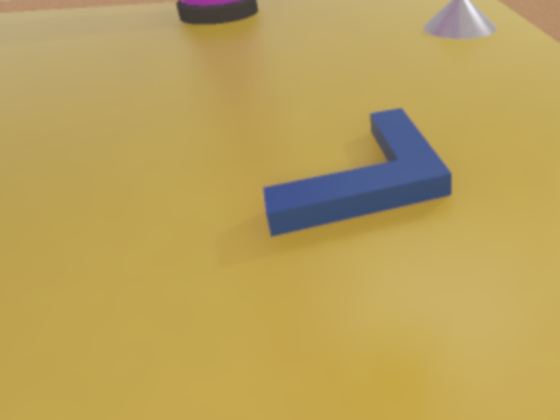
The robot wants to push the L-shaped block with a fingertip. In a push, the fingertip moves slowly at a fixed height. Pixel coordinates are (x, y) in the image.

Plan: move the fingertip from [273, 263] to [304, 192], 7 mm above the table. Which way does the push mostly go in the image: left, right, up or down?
up

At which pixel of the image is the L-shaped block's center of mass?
[377, 170]

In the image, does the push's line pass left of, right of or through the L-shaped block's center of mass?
Left of it

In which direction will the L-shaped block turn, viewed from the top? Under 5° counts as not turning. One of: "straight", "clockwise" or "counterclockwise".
clockwise
